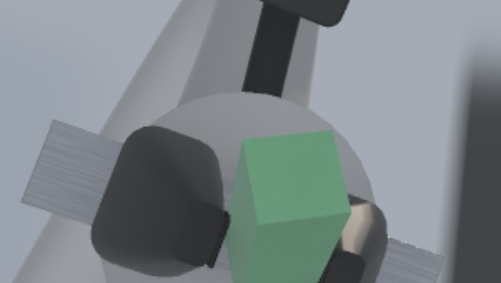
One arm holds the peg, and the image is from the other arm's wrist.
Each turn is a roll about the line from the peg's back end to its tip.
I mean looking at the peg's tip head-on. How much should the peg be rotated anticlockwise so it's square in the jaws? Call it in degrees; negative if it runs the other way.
-26

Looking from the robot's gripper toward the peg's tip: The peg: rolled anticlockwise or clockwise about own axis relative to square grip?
clockwise

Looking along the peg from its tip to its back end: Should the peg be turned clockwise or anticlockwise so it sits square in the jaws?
clockwise
